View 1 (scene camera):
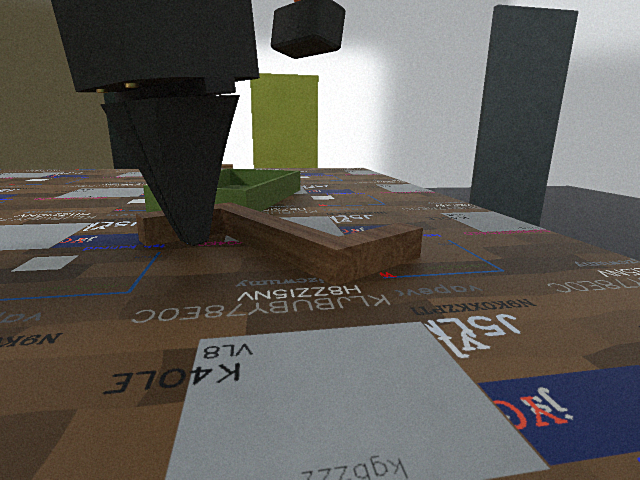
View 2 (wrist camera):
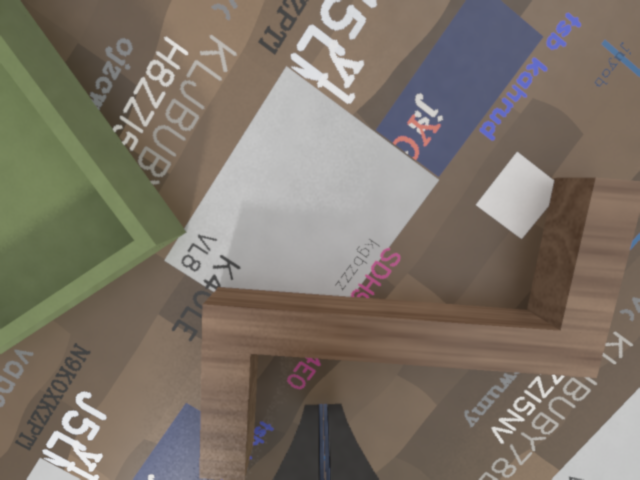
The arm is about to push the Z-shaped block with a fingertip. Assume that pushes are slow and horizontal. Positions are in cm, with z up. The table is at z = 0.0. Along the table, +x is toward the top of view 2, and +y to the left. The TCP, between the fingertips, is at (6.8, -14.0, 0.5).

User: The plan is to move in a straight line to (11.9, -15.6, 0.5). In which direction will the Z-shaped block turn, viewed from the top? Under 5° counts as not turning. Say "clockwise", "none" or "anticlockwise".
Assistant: clockwise

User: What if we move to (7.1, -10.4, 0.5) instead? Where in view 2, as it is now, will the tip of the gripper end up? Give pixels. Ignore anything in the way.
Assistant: (218, 407)
